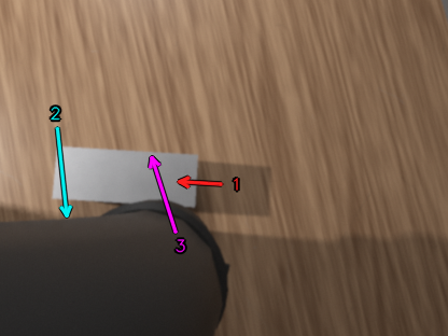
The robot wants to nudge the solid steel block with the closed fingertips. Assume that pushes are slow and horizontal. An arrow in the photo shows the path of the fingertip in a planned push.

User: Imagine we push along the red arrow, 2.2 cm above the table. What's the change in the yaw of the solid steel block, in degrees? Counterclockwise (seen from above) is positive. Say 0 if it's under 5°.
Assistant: 0
